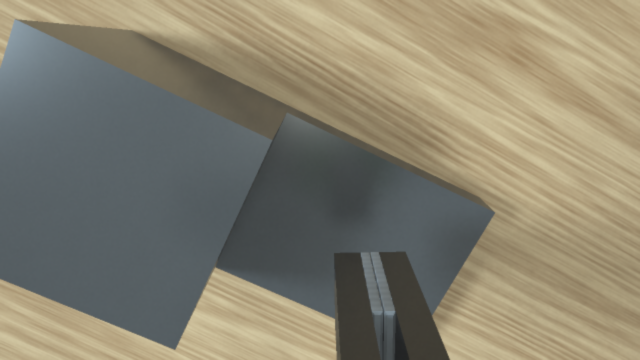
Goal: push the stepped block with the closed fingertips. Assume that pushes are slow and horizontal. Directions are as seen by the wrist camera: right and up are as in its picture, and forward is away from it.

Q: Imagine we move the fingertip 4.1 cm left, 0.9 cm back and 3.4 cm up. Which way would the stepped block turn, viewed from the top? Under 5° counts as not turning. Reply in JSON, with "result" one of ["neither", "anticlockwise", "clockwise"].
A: {"result": "anticlockwise"}
